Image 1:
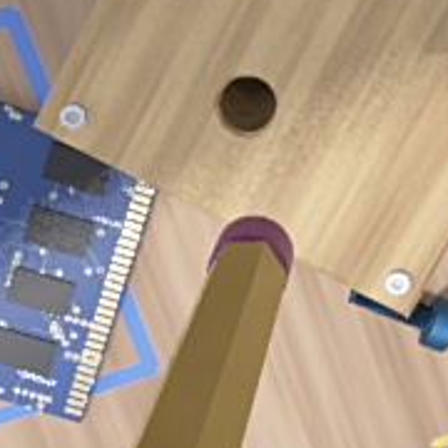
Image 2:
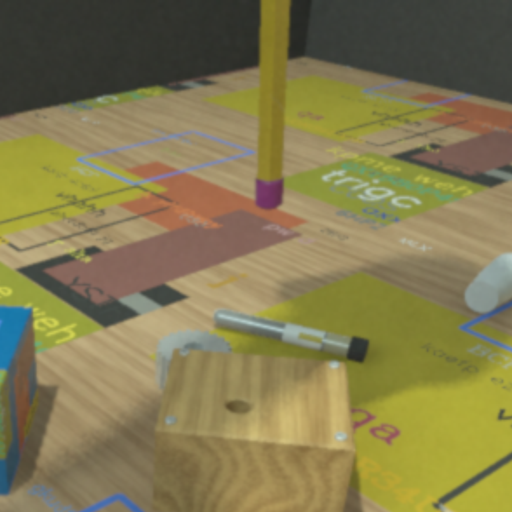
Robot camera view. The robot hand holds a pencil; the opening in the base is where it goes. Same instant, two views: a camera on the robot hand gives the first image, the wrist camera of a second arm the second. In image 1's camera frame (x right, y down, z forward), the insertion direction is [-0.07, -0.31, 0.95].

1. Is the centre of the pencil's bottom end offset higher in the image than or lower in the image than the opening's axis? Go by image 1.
Lower

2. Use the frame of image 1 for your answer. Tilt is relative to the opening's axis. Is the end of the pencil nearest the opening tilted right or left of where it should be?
right

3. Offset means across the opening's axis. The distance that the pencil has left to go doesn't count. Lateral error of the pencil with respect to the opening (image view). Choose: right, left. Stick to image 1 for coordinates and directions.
Right

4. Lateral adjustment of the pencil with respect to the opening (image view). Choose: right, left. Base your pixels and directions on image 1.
Left
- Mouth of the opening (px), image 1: (248, 105)
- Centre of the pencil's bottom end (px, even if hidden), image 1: (255, 250)
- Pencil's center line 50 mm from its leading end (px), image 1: (200, 407)
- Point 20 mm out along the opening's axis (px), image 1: (245, 129)
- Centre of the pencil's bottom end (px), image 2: (268, 205)
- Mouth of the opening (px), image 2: (238, 405)
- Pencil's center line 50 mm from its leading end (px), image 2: (273, 54)
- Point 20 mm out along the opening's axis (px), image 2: (243, 363)
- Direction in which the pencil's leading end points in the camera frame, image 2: [0.09, 0.80, 0.59]
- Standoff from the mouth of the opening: 8.44 cm
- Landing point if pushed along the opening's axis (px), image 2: (246, 405)
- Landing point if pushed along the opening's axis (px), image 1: (265, 109)

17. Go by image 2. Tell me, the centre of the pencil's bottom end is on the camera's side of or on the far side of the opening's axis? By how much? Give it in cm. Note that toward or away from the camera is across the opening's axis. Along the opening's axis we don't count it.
Far side, 0.07 cm

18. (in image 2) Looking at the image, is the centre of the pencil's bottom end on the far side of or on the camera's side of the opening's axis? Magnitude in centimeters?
Far side, 0.07 cm
